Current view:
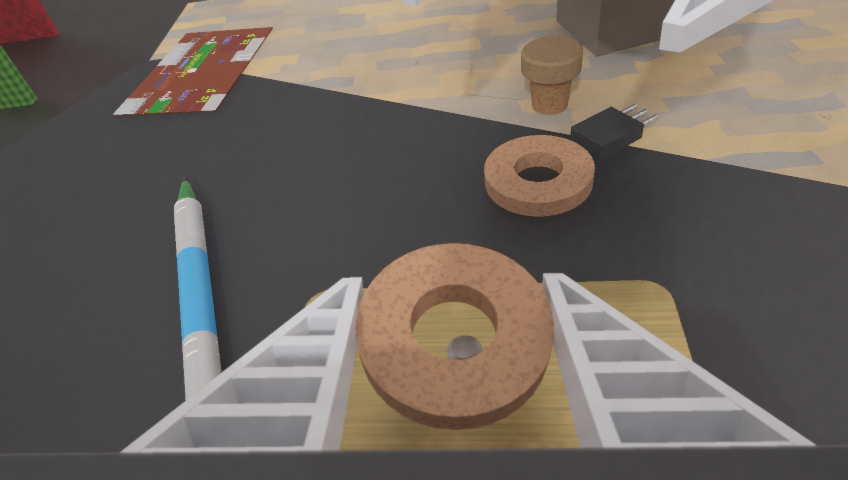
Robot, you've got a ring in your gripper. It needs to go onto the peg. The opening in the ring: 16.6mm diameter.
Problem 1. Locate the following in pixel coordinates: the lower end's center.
[453, 337]
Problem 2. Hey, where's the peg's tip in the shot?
[464, 347]
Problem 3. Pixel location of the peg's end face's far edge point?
[462, 336]
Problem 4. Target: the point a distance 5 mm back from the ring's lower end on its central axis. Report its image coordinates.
[453, 324]
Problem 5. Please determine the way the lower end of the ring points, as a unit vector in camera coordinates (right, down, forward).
[0.04, 0.63, 0.78]
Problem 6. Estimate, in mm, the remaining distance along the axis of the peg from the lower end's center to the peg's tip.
5.5 mm
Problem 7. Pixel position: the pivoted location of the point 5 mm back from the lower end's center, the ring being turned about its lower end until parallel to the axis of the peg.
[451, 322]
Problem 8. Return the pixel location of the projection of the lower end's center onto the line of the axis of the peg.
[462, 331]
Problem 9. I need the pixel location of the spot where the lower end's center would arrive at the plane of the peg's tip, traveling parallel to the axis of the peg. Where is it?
[456, 352]
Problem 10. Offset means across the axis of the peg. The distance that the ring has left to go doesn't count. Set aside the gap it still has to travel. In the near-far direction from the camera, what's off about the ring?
It's too near the camera.
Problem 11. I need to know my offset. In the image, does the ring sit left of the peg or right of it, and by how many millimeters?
Left of it, 1.8 mm
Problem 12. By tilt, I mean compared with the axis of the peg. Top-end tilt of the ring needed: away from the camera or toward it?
The top end needs tilting 6° away from the camera.
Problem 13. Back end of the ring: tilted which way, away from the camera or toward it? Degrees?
Toward the camera, 6°
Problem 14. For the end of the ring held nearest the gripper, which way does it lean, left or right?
right
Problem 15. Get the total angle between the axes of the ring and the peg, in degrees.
8
